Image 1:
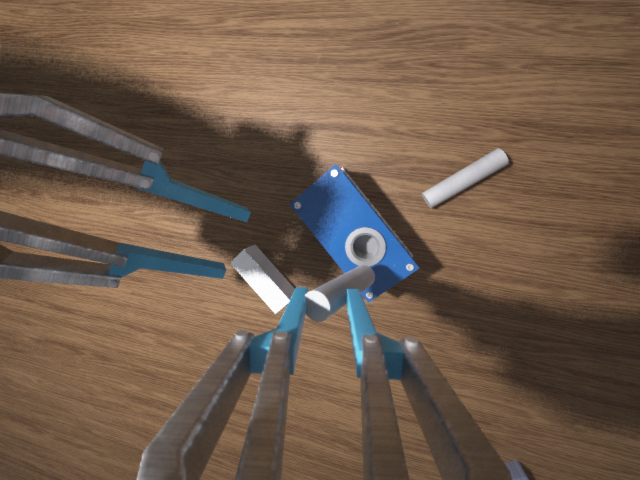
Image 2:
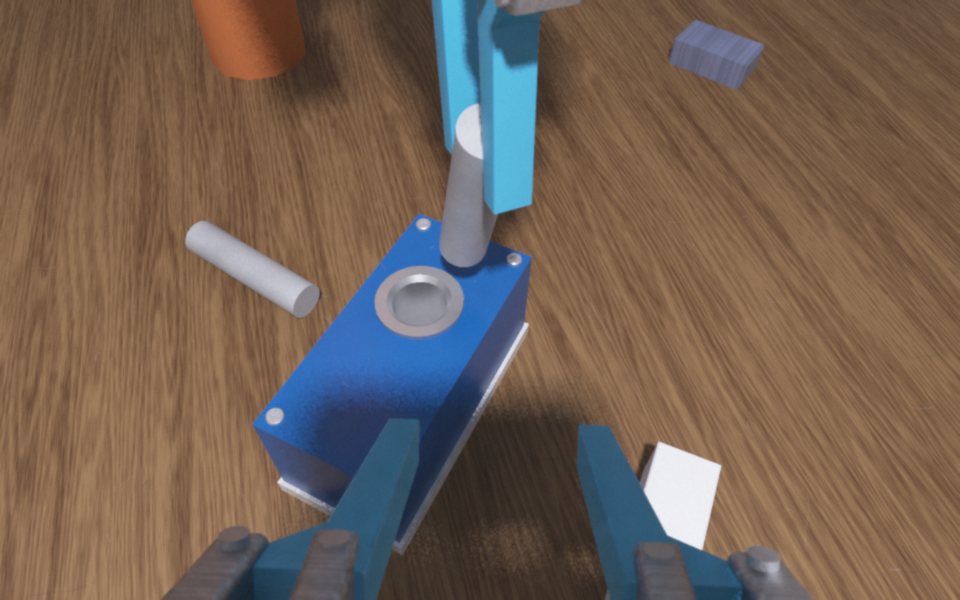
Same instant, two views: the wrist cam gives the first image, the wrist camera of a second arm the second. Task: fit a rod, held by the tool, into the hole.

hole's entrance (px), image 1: [365, 247]
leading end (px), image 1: [364, 276]
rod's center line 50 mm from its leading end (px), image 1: [335, 294]
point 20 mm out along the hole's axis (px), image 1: [364, 252]
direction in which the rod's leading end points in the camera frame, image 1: [0.50, -0.11, 0.86]
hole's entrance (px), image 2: [419, 299]
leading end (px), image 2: [463, 244]
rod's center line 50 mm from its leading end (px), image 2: [479, 175]
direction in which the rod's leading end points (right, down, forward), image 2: [-0.12, 0.33, 0.94]
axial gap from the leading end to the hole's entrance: 22.7 mm
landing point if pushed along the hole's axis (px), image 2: [463, 284]
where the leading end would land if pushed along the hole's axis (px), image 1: [365, 268]
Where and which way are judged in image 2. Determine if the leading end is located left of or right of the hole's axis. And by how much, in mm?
right, 17.2 mm
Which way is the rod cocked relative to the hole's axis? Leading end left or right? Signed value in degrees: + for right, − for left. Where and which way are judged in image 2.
-5
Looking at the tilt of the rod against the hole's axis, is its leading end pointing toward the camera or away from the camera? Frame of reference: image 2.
away
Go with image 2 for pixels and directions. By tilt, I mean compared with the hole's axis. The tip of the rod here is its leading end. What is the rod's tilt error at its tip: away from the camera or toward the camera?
The tip is off by 18° away from the camera.
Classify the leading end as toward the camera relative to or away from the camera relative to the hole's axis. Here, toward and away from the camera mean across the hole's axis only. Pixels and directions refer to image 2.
away
